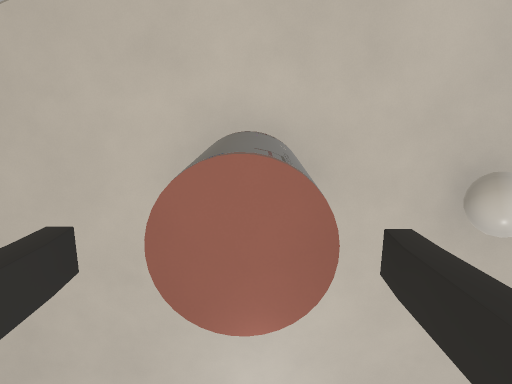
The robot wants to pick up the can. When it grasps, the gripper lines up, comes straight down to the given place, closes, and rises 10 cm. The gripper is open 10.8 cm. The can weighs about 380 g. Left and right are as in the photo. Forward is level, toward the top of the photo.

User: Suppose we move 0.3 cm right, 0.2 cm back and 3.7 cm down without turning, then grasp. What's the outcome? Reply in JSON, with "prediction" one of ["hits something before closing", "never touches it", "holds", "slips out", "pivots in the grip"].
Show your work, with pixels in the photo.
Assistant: Open fingertips: (123, 221) and (361, 223)
Their height above the table: 8.2 cm
Way in: clear.
The fingers overlap it by 2.8 cm from their tips.
Width at the pads: 7.3 cm
Once gripped, the pads press on it head-on.
Weight: about 380 g
Center of mass: (246, 209), 0.2 cm horizontally from the middle of where it's gripped
The pads can hold that.
Answer: {"prediction": "holds"}

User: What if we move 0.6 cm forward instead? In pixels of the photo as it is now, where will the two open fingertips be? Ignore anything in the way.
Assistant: (74, 232) and (383, 235)

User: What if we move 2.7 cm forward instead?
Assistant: (67, 175) and (388, 177)

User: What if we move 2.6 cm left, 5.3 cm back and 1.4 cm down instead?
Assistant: (45, 352) and (299, 354)
